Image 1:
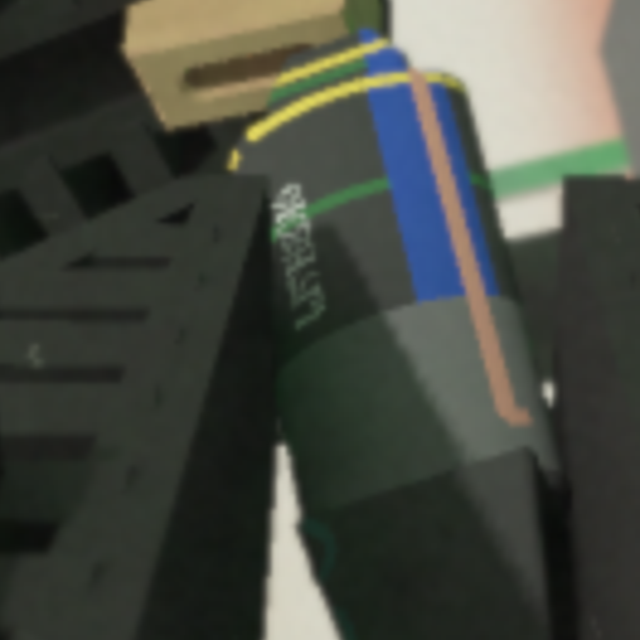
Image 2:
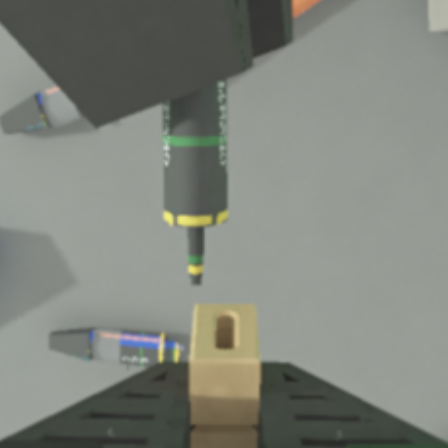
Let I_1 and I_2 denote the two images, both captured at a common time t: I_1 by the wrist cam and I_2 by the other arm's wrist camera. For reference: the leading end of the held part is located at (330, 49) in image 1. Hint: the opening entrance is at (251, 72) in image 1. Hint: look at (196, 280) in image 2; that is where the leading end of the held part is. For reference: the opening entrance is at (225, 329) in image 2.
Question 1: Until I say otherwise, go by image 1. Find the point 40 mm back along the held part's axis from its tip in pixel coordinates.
(450, 580)
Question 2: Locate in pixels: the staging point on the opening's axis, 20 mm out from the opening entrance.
(233, 310)
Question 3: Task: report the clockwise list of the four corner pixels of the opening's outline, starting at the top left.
(178, 74), (314, 45), (325, 69), (191, 97)
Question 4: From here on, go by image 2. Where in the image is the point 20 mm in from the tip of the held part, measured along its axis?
(194, 104)
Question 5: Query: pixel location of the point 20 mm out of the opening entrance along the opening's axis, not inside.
(226, 154)
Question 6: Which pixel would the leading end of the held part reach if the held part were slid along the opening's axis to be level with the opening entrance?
(196, 305)
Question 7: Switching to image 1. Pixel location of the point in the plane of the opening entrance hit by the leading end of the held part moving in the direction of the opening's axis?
(332, 12)
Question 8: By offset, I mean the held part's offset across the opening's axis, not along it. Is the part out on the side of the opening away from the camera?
No
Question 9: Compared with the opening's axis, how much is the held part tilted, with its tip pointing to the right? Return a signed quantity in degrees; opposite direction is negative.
-10
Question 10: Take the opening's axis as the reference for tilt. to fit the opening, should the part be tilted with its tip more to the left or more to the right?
right
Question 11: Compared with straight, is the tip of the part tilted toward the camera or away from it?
The tip is tilted 4° away from the camera.
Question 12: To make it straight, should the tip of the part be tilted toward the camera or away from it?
The tip should be tilted 4° toward the camera.
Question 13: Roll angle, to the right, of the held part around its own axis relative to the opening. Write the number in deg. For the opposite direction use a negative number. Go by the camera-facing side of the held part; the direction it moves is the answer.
-1
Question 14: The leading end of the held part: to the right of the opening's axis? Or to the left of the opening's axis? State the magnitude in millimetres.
right, 5 mm
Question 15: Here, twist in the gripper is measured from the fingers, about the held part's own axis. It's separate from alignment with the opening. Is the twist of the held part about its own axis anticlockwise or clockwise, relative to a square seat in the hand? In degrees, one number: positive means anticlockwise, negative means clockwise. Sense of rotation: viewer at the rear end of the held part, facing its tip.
+17
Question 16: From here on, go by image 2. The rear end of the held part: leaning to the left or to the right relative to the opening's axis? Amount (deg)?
0°
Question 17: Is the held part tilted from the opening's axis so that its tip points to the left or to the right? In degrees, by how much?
0°
